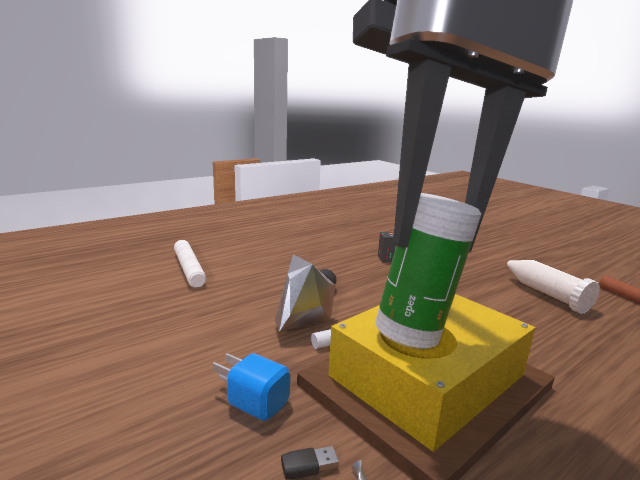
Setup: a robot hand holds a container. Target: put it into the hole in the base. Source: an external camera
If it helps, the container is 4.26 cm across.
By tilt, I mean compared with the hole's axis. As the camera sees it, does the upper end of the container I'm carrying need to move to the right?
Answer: No

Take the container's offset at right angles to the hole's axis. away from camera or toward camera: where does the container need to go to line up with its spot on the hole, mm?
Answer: away from camera, 6.2 mm

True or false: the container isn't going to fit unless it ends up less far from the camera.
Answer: False

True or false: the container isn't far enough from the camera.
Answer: True

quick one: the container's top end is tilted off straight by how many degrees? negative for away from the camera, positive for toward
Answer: -7°

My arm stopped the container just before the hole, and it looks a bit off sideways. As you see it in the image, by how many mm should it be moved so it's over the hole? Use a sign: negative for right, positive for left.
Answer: -7.8 mm
